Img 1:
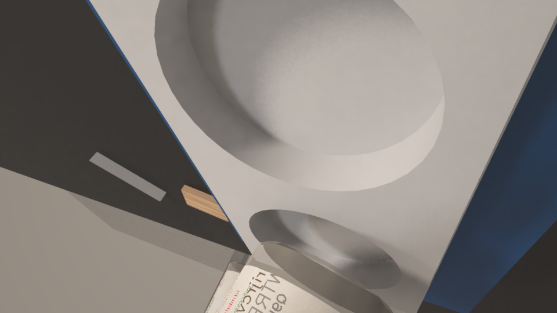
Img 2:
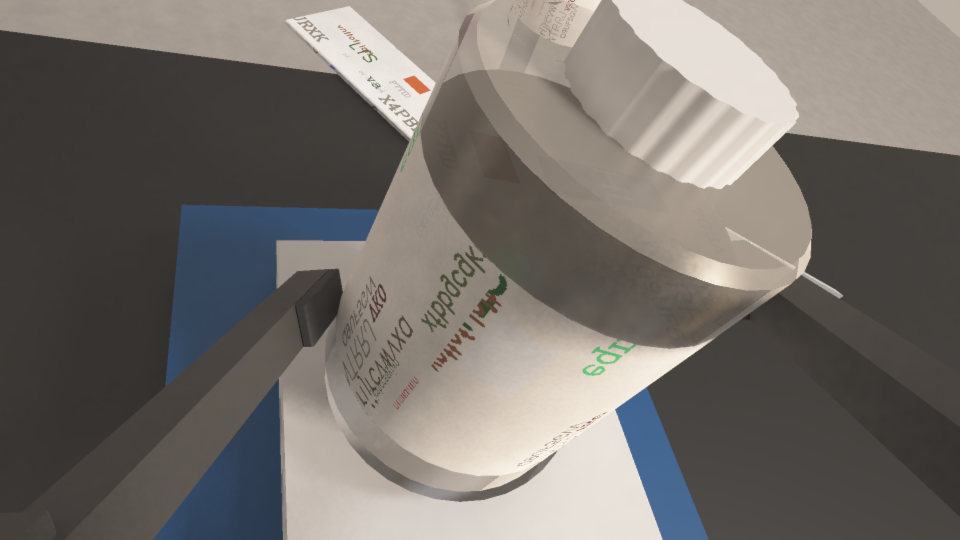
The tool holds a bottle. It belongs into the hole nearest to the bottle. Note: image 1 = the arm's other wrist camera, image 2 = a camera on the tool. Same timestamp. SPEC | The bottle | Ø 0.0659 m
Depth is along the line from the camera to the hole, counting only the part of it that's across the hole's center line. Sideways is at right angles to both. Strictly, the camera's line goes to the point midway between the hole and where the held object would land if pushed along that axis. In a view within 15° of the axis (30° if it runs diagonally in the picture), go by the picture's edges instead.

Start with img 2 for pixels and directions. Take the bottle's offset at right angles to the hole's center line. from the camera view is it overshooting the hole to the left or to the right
to the left

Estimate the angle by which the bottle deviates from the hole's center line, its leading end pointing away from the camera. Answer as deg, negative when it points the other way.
-7

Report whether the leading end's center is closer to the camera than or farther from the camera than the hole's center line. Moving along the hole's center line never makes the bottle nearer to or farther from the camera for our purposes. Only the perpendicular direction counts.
closer

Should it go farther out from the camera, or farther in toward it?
Farther out from the camera, 8.8 mm.

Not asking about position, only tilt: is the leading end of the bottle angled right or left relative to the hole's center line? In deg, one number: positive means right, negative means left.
-6

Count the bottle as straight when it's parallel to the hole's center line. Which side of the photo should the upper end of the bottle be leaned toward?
The left.

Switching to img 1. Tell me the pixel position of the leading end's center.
[323, 281]

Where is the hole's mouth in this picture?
[319, 253]

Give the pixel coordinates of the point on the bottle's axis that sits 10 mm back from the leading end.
[313, 303]

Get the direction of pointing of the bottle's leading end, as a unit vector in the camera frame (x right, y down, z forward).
[0.50, -0.74, 0.45]

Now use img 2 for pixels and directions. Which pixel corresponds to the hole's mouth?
[455, 367]

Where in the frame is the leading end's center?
[448, 366]

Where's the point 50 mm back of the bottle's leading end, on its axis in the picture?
[541, 250]

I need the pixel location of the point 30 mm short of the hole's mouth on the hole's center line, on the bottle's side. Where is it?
[486, 316]

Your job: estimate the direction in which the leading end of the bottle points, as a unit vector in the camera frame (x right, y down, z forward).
[-0.42, 0.59, 0.69]

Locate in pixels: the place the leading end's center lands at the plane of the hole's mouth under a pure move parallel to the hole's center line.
[436, 387]

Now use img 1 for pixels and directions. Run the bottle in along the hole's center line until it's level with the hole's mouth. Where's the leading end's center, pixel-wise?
[332, 252]

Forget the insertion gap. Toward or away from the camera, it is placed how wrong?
Too much toward the camera

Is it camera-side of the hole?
Yes.
